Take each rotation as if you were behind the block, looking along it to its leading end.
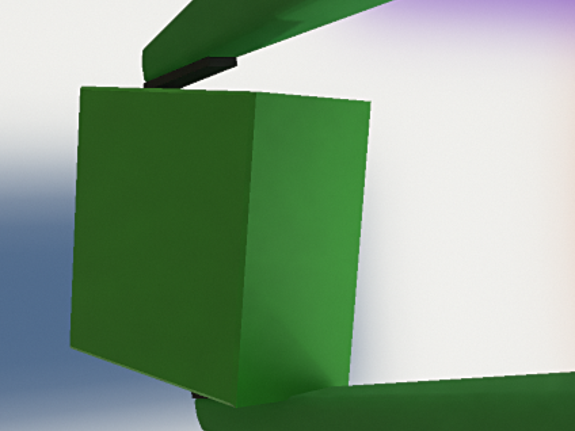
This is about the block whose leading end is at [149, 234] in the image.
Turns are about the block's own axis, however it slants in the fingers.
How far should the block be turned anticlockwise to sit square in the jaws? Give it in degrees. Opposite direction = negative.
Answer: -14
